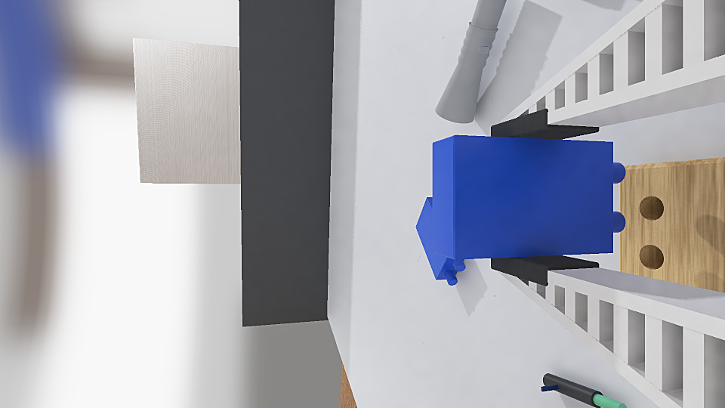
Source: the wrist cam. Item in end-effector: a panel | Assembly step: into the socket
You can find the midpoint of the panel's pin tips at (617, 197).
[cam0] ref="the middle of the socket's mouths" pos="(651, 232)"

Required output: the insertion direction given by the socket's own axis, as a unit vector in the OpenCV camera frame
[0.97, 0.00, 0.23]
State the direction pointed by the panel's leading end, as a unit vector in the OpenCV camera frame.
[0.97, 0.00, 0.23]
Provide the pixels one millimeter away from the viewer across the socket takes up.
2.9
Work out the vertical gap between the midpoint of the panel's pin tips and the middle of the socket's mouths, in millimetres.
11
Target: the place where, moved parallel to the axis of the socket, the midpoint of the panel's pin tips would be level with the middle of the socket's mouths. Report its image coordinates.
(643, 197)
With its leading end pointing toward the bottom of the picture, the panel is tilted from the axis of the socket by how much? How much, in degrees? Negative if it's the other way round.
0
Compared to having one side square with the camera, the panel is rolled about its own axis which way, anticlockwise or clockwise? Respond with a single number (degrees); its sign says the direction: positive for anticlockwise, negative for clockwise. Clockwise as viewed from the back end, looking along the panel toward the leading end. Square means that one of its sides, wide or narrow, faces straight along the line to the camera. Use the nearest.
0
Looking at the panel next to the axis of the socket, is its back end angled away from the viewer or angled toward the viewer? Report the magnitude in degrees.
0°
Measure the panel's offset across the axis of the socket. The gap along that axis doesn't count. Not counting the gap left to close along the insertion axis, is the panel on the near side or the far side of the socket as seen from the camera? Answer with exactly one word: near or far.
far
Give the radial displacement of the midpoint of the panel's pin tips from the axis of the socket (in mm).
12
